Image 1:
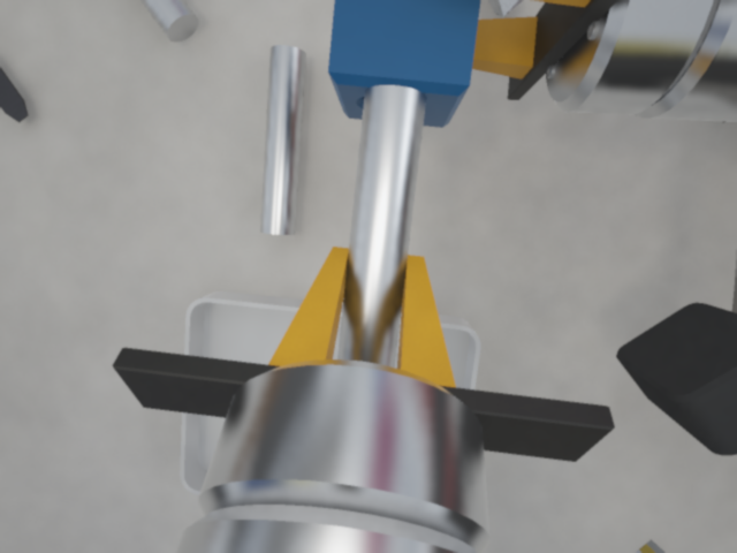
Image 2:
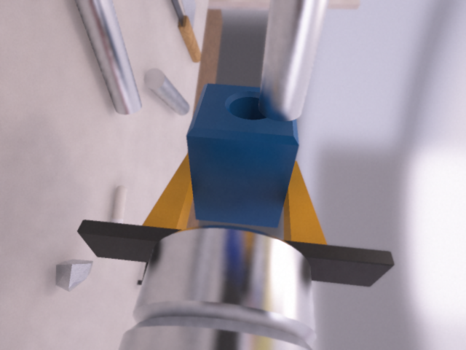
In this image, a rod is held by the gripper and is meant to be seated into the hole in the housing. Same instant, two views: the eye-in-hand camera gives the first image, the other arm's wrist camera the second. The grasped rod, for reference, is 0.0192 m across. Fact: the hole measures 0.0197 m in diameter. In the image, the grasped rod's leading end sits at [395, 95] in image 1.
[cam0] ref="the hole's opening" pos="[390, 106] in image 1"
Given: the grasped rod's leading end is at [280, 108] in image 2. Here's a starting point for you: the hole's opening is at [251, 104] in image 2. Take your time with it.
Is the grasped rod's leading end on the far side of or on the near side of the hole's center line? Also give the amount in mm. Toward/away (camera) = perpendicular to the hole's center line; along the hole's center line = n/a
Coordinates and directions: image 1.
Near side, 12.8 mm
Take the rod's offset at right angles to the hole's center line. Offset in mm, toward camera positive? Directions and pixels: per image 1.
12.8 mm
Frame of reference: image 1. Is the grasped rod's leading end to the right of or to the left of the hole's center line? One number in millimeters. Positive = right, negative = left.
+1.3
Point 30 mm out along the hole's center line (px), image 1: [380, 195]
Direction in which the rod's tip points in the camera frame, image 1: [0.11, -0.99, -0.11]
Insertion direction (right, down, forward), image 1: [0.11, -0.99, -0.11]
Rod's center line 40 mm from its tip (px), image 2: [298, 5]
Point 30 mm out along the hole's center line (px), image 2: [257, 33]
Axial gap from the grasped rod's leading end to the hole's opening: 0.2 mm
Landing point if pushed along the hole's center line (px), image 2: [279, 108]
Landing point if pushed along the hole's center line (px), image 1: [395, 95]
